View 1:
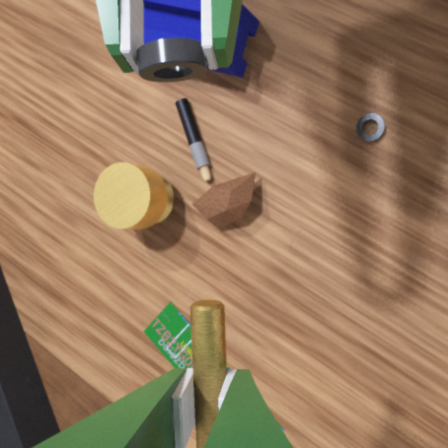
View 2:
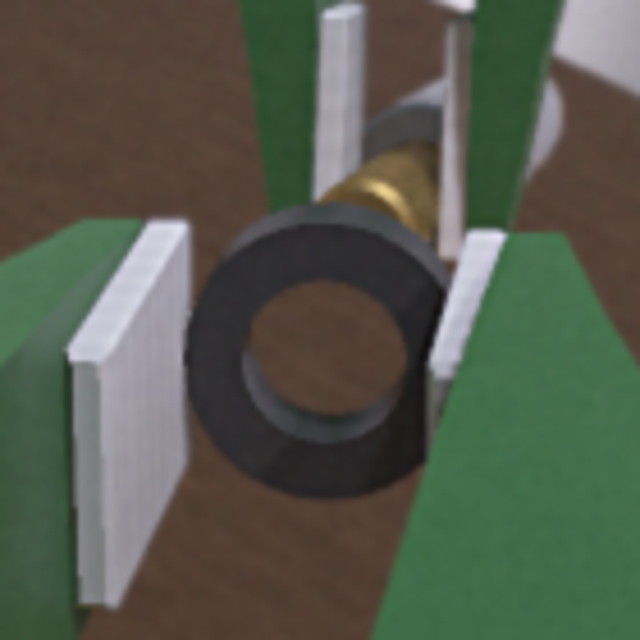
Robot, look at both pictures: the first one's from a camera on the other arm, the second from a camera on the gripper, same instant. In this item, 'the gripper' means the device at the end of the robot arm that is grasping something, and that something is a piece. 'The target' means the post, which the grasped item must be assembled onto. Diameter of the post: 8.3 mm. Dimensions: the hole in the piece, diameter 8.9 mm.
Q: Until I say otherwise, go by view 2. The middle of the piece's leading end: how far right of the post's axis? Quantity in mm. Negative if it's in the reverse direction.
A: 5
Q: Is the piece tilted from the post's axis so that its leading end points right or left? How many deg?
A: left, 4.0°
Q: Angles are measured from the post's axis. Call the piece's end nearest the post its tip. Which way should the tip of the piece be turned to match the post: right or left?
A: Right
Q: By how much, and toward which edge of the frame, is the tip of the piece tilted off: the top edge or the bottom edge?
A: 7.8° toward the top edge
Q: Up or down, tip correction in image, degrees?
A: Down 7.8°
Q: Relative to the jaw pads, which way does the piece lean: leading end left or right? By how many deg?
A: left, 4.1°
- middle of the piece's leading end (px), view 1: [173, 72]
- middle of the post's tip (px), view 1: [207, 302]
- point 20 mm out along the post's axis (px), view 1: [203, 219]
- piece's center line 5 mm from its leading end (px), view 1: [170, 50]
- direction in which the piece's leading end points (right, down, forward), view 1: [0.10, 0.99, 0.04]
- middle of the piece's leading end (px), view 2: [331, 335]
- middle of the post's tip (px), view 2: [359, 235]
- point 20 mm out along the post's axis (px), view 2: [320, 267]
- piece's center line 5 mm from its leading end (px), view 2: [324, 362]
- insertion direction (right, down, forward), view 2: [0.15, 0.05, 0.99]
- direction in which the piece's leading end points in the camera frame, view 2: [0.08, -0.08, 0.99]
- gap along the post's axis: 53 mm
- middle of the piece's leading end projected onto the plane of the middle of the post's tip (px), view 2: [432, 230]
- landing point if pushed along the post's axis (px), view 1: [184, 303]
